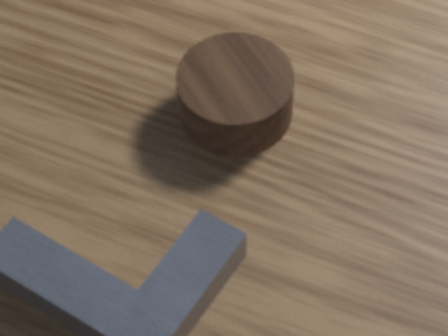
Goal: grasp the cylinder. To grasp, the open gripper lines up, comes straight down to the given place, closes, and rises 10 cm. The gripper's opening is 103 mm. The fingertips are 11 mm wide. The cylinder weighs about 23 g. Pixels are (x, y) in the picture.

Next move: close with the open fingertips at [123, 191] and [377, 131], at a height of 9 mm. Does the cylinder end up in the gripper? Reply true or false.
false
